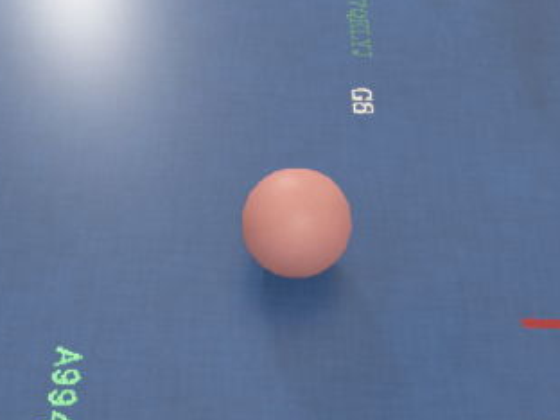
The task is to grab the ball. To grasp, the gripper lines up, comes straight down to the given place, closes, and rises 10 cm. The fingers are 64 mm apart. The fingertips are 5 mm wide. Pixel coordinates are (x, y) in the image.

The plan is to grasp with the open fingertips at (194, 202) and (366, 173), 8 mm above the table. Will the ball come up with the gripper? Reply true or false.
false
